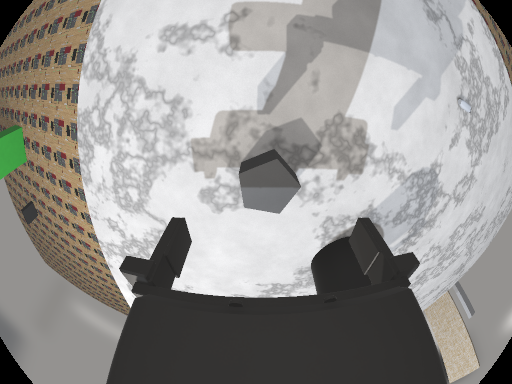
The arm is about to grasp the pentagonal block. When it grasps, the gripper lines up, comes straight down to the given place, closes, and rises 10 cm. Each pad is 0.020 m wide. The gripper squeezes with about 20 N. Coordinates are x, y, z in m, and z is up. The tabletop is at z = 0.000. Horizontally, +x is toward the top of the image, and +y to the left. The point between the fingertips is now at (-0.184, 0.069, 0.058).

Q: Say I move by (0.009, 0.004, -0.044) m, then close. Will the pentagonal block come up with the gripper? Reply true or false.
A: true
